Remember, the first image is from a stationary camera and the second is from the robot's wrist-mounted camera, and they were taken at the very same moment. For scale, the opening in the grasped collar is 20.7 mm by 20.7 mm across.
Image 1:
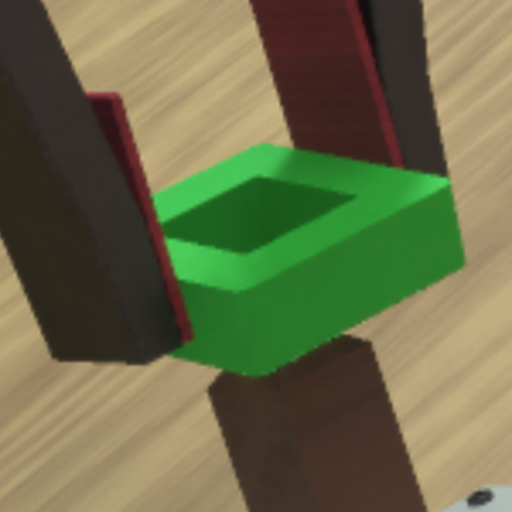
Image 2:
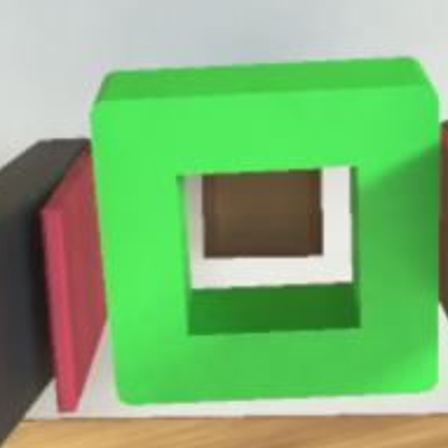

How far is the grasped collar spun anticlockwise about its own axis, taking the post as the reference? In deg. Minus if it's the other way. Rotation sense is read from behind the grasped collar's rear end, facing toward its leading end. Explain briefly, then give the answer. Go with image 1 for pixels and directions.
Across its leading end, its midline runs from (158, 355) to (373, 243)
Matched to the post, that would run from (156, 354) to (375, 243)
So it's rolled about 2° anticlockwise
Final answer: 2

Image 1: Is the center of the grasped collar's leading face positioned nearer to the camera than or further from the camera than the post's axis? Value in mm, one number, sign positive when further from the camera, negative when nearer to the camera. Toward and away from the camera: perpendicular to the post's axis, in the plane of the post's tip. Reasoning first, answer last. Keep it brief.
Image 1: leading end at (268, 298), post at (284, 351)
Image 2: leading end at (268, 211), post at (262, 202)
Let g be the gap along the axis, d the offset away from image 1's camera, and s the offset to the right in image 1
s ≈ 0.3 mm
In image 1 it looks 7.5 mm out along the axis: 0.97 g + 0.24 d = 7.5
In image 2 it looks 1.2 mm out along the axis: 0.21 g - 0.8 d + 0.56 s = 1.2
Solving: g = 7.6 mm, d = 0.7 mm
Final answer: 0.7

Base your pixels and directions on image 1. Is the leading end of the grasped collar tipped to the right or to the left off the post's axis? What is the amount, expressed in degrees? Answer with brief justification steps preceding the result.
Leading end at (268, 298)
10 mm back along its center line: (254, 229)
If it were straight, that would be at (245, 229)
The difference has a component of 8.5 px to the right
At about 7.57 px/mm, that's 8.5 / 7.57 = 1.1 mm
Its rear end leans asin(1.1 / 10) = 6° that way, so its leading end points to the left
Final answer: 6 deg left

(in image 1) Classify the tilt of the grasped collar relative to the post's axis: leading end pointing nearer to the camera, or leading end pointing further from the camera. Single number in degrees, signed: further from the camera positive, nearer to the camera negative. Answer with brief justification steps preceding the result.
Leading end at (268, 298)
10 mm back along its center line: (254, 229)
If it were straight, that would be at (245, 229)
The difference has a component of 2.3 px nearer to the camera
At about 1.57 px/mm, that's 2.3 / 1.57 = 1.5 mm
Its rear end leans asin(1.5 / 10) = 9° that way, so its leading end points further from the camera
Final answer: 9
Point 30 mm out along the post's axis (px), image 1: (214, 144)
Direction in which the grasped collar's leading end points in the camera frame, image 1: [0.14, 0.93, 0.33]
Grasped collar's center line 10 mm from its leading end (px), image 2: (270, 245)
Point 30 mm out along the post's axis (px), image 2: (264, 262)
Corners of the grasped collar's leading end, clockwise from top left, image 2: (100, 70), (422, 54), (423, 341), (126, 354)
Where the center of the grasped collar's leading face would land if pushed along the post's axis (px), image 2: (267, 198)
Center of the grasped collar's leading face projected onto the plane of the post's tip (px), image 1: (285, 349)
